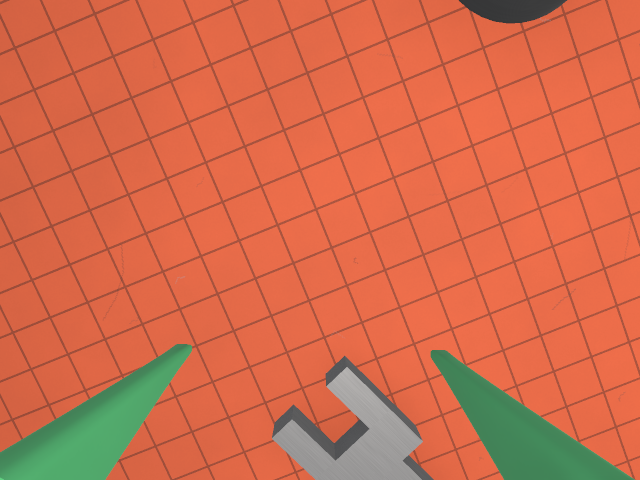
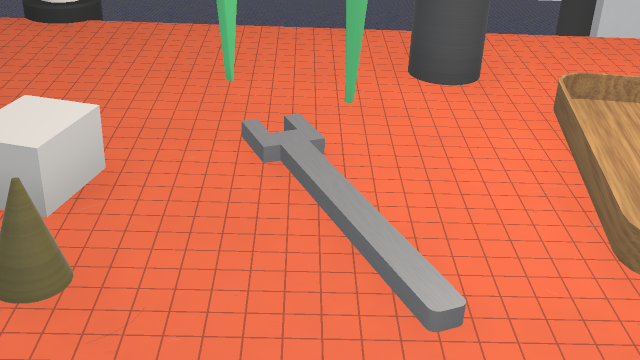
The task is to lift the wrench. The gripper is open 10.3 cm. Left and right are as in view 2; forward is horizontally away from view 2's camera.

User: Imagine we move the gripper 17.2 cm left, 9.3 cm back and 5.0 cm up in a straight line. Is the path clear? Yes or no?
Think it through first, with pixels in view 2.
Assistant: Path of the gripper's tip: (287, 90) to (35, 61)
Height above the table: 2.6 cm to 7.6 cm
Nothing is in the way.
Answer: Yes
